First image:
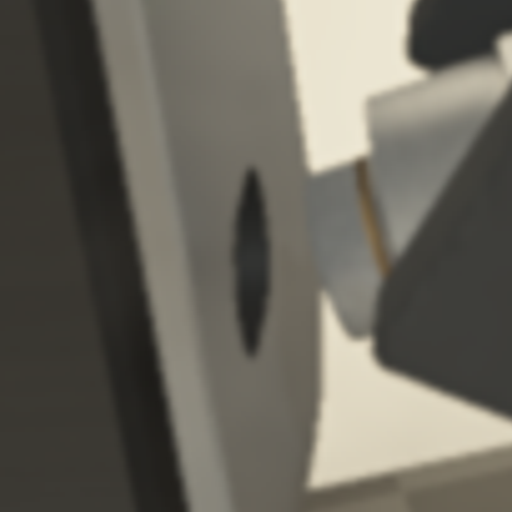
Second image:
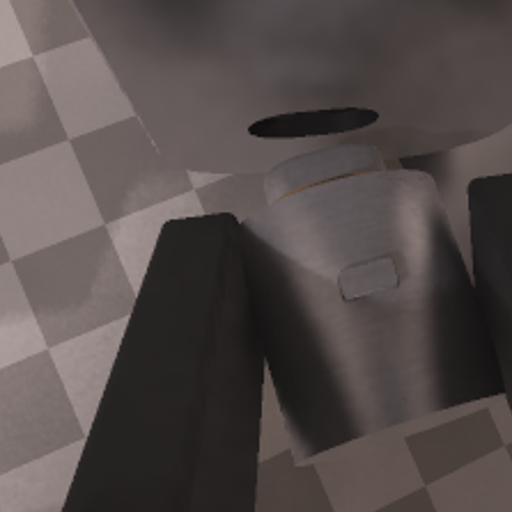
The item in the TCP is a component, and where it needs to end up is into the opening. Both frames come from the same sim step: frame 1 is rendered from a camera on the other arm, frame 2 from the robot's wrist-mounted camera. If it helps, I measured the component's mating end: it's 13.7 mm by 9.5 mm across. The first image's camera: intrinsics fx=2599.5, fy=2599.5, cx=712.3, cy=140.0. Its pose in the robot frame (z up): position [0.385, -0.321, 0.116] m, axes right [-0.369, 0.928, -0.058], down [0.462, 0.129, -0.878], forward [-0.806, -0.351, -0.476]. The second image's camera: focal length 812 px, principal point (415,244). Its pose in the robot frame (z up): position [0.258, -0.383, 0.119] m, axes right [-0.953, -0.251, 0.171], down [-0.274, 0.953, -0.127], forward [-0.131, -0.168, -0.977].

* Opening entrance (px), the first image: (252,261)
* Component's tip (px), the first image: (328,258)
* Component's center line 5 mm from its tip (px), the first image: (399,234)
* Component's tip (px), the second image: (321,166)
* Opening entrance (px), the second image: (314,123)
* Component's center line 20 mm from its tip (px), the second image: (374,331)
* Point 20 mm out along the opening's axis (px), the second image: (338,297)
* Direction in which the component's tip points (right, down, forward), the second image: [-0.31, -0.90, 0.29]
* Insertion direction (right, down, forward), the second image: [-0.15, -0.98, 0.10]
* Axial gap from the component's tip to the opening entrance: 5 mm
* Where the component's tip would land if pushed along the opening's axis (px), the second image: (315,124)
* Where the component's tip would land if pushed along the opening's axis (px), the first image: (253,263)

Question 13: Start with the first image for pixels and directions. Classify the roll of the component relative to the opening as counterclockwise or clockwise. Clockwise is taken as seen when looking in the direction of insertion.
Counterclockwise

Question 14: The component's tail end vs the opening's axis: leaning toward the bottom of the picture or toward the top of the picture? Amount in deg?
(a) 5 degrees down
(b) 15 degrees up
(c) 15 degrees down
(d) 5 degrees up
b

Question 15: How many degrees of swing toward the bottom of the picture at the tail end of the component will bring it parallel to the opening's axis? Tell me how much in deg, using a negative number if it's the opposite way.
15

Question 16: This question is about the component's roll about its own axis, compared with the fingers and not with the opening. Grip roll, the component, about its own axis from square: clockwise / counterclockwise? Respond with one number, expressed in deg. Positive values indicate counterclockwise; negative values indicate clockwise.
-4
